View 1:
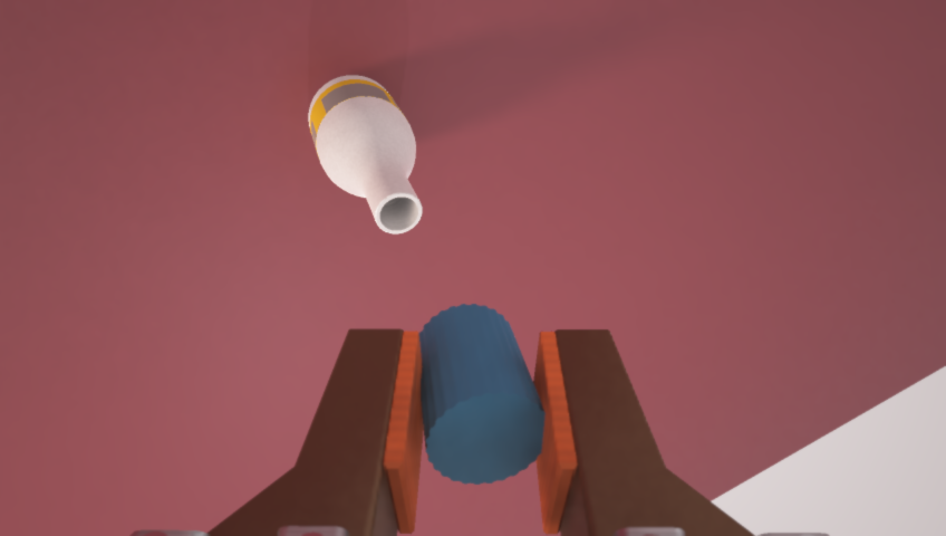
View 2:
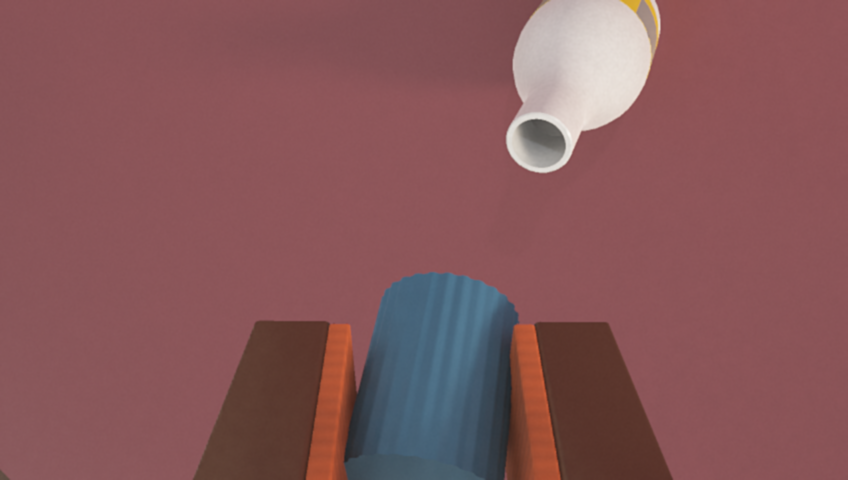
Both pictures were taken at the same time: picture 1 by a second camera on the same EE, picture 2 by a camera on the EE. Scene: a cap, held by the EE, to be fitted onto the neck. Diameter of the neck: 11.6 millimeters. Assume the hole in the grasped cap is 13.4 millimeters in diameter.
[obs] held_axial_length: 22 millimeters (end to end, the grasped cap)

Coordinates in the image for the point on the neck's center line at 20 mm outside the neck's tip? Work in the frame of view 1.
(423, 264)
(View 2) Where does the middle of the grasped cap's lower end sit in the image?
(449, 314)
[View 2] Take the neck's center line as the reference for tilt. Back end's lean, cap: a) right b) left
a
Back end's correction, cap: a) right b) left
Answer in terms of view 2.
b
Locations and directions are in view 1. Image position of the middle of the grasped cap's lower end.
(465, 345)
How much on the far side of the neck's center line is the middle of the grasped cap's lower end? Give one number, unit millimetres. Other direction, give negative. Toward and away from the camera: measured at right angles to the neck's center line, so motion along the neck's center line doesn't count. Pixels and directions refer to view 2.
0.6
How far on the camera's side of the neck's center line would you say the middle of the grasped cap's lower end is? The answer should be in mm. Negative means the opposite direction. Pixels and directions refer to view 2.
-0.6
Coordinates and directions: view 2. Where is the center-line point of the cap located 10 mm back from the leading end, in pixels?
(436, 386)
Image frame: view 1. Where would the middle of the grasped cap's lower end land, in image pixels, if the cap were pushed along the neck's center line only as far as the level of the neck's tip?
(400, 212)
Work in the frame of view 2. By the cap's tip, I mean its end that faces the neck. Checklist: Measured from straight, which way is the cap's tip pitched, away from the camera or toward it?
The tip is pitched 9° toward the camera.
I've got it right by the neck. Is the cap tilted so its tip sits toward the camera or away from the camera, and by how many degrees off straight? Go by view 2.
Tip toward the camera, 9°
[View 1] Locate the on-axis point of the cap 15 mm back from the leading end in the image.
(480, 406)
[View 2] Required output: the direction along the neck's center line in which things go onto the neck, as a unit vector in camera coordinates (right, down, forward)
[0.37, -0.58, 0.73]
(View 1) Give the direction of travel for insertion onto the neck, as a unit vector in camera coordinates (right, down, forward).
[-0.36, -0.61, 0.71]
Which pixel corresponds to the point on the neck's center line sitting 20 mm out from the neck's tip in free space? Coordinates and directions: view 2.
(506, 206)
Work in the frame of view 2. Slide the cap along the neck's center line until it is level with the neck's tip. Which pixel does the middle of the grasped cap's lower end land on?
(536, 145)
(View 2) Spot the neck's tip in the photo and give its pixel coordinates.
(538, 143)
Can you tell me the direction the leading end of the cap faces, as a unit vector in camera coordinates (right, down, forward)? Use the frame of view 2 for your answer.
[0.17, -0.76, 0.62]
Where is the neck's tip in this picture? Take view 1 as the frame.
(399, 214)
